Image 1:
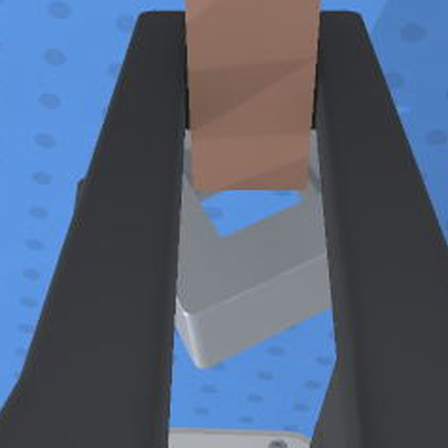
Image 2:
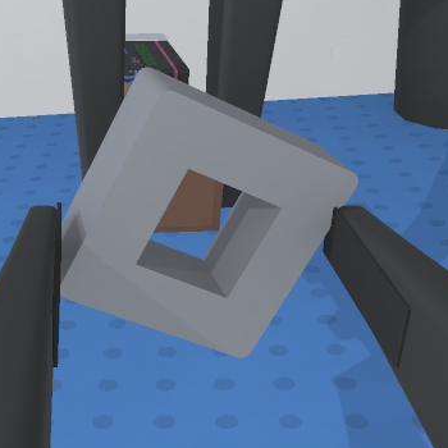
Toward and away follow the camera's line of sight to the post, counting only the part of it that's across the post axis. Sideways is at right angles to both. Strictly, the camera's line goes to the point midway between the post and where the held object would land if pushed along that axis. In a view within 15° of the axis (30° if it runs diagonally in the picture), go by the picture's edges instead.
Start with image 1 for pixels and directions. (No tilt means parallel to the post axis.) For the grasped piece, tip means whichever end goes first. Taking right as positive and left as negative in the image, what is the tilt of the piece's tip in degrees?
-5°
